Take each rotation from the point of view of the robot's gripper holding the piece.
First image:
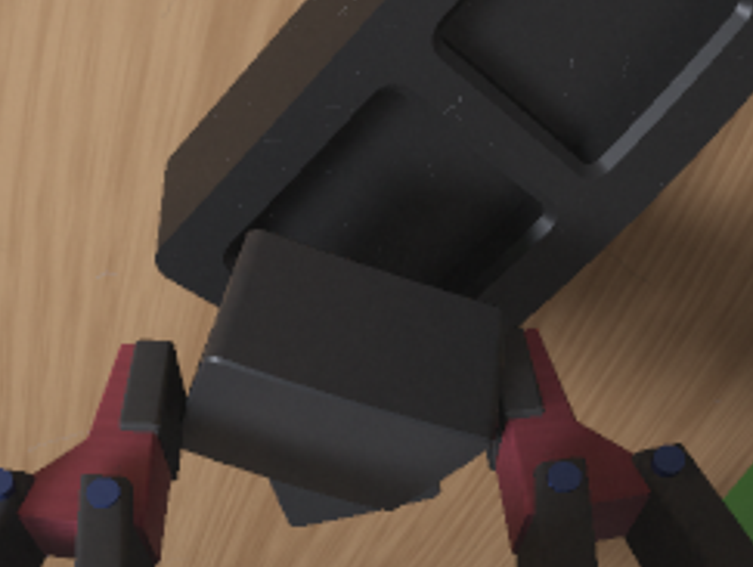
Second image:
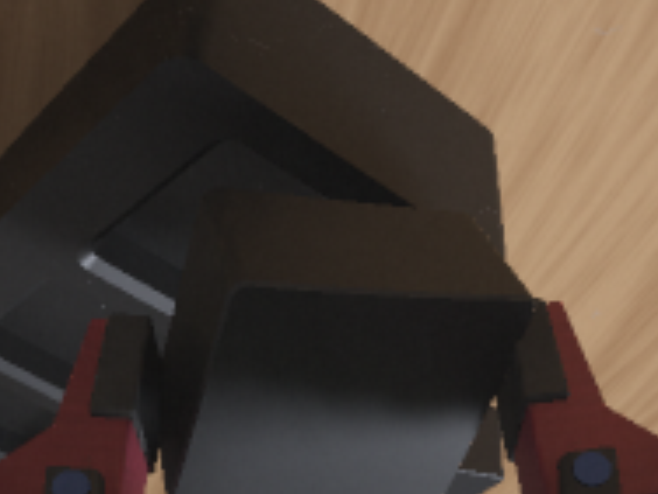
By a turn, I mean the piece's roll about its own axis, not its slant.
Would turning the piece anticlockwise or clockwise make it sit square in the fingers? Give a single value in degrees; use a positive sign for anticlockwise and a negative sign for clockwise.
18
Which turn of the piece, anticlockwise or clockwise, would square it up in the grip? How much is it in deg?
18° anticlockwise
